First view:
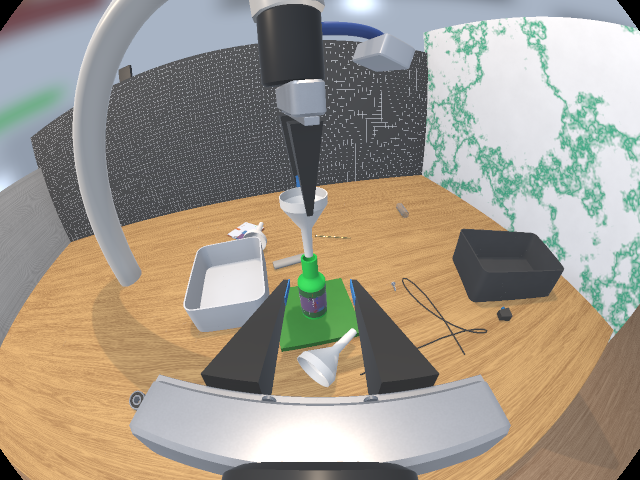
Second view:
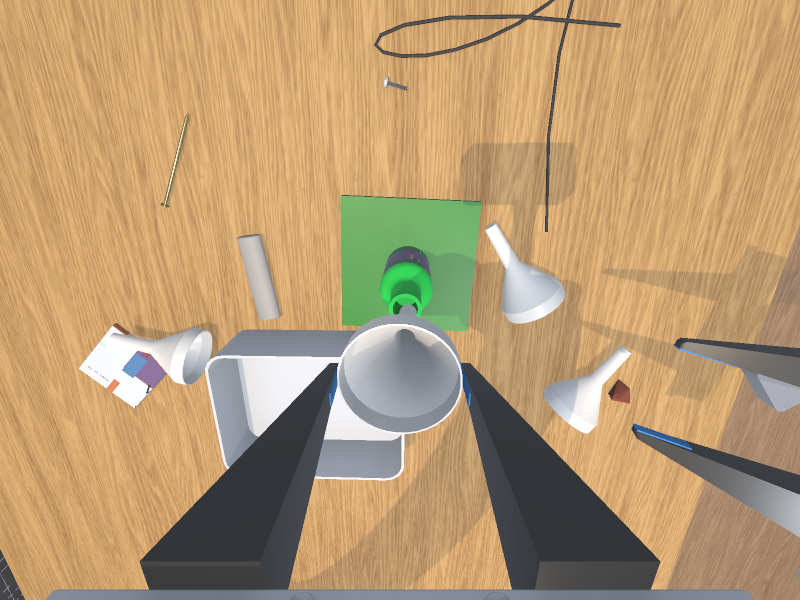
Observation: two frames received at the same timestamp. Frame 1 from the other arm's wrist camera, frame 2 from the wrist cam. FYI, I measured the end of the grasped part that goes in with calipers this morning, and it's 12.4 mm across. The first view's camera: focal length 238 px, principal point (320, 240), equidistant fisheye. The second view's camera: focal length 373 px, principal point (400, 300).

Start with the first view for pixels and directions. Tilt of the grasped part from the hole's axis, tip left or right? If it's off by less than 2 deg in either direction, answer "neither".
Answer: neither

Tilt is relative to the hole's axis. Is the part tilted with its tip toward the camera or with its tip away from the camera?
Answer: It's tilted 2° with its tip toward the camera.

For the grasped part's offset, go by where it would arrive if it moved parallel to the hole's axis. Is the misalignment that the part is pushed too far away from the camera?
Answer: No

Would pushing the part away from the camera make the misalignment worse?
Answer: No

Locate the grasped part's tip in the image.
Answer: (308, 255)

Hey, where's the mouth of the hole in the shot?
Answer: (308, 257)

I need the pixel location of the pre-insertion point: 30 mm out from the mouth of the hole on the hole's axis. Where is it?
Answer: (306, 236)

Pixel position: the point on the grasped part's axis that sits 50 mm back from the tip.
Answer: (305, 217)

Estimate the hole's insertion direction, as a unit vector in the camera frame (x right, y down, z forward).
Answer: [0.05, 0.83, 0.56]

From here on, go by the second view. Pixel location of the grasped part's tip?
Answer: (408, 312)

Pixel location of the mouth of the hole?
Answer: (405, 309)

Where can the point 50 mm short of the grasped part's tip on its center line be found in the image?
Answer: (403, 350)

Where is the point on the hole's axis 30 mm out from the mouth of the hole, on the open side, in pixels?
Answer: (404, 329)

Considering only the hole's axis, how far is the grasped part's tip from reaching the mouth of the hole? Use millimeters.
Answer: 5.1 mm

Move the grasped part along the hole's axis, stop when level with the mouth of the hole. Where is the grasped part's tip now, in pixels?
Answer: (408, 309)

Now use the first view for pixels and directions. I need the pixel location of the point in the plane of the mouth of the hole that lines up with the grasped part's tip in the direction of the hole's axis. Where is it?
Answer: (309, 258)
